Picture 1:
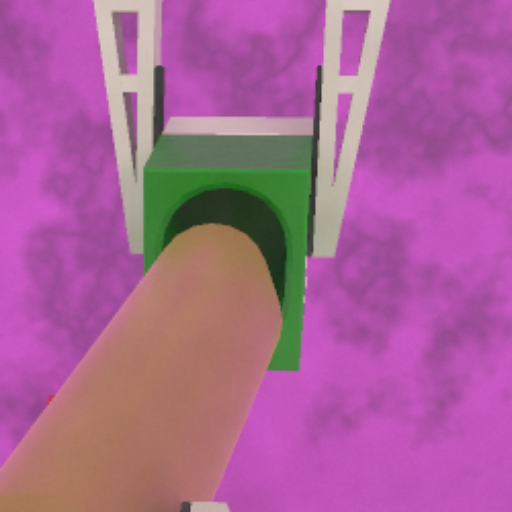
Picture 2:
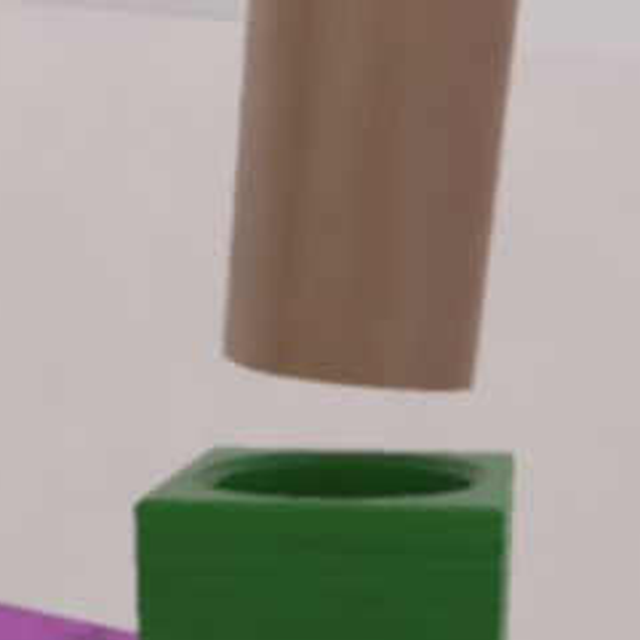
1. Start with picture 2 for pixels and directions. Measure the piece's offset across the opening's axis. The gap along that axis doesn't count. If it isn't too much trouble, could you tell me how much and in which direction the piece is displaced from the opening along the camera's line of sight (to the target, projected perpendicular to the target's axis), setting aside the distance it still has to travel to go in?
2 mm away from the camera
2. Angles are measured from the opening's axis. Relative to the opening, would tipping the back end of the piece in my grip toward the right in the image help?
No
